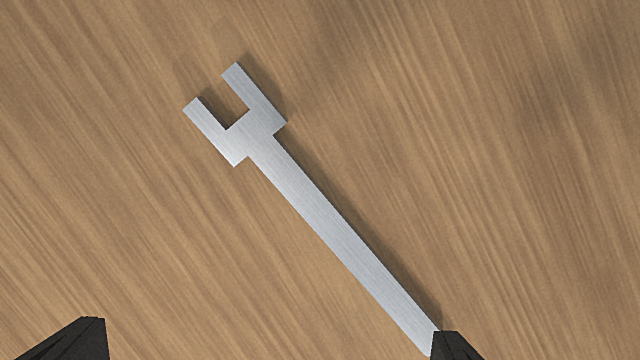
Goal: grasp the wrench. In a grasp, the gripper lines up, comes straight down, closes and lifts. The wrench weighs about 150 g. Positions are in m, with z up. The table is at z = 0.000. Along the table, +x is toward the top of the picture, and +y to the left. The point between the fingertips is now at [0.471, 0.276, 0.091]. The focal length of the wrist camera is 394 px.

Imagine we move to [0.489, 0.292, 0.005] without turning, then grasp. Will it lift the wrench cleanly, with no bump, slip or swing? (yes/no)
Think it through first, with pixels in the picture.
Open fingertips: [170, 176] and [341, 183]
Their height above the table: 0.005 m
Way in: clear.
The fingers overlap it by 0.003 m from their tips.
Width at the pads: 0.045 m
Once gripped, the pads press on it head-on.
Weight: about 150 g
Center of mass: [324, 216], 0.023 m horizontally from the middle of where it's gripped
The pads can hold that.
Answer: yes
